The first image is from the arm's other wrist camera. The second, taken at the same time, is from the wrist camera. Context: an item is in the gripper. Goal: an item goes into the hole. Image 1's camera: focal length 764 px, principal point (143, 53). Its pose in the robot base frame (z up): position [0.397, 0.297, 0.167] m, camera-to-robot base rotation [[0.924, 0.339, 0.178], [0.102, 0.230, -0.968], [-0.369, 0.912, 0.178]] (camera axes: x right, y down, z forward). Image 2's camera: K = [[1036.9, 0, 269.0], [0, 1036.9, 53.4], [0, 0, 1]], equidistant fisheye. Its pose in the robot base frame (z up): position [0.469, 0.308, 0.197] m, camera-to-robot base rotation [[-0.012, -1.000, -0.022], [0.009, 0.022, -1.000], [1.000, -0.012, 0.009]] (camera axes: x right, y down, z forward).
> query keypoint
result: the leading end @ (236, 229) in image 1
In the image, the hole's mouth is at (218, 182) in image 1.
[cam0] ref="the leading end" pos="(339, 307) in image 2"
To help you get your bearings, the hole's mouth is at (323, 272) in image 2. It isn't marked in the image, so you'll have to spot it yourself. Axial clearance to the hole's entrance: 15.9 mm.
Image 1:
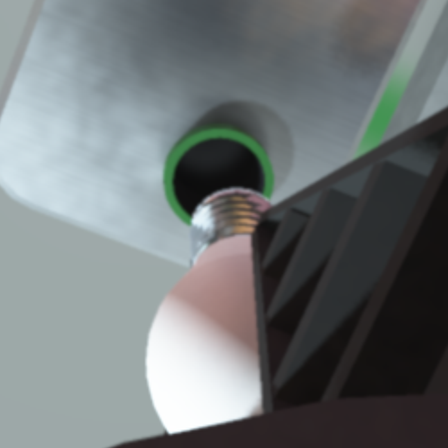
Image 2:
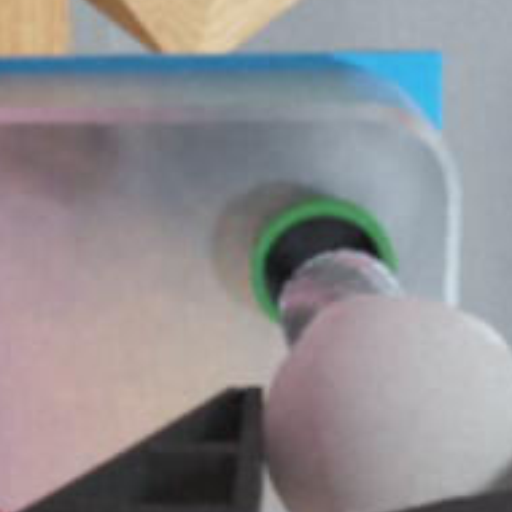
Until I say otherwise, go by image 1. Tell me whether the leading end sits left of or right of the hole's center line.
right
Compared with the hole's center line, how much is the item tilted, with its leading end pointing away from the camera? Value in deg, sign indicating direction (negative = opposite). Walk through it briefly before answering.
If it were straight, the item would be seen about 25° from end-on
It's seen about 29° from end-on
Its back end leans 29 - 25 = 4° away from the camera, so its leading end points towards the camera
Answer: -4
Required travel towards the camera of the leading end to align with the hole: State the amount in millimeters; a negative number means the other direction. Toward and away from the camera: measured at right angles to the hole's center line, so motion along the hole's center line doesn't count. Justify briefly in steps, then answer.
Image 1: leading end at (236, 229), hole at (218, 182)
Image 2: leading end at (339, 307), hole at (323, 272)
Let g be the gap along the axis, d the offset away from image 1's camera, and s the offset to the right in image 1
s ≈ 0.7 mm
In image 1 it looks 7.3 mm out along the axis: 0.36 g + 0.93 d - 0.01 s = 7.3
In image 2 it looks 4.2 mm out along the axis: 0.35 g - 0.43 d - 0.83 s = 4.2
Solving: g = 15.8 mm, d = 1.7 mm
Answer: +1.7
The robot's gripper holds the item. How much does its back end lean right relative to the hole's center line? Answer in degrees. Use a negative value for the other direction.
-4
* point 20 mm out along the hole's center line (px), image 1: (231, 232)
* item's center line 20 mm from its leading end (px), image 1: (247, 311)
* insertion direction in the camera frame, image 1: [0.00, -0.19, 0.98]
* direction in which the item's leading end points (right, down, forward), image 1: [0.05, -0.28, 0.96]
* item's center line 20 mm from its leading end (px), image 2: (377, 386)
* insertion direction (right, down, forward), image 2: [-0.01, -0.14, 0.99]
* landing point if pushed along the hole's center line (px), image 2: (330, 261)
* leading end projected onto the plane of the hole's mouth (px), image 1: (225, 189)
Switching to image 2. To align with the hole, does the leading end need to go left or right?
left
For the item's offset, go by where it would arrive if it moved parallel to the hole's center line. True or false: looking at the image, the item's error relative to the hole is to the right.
True
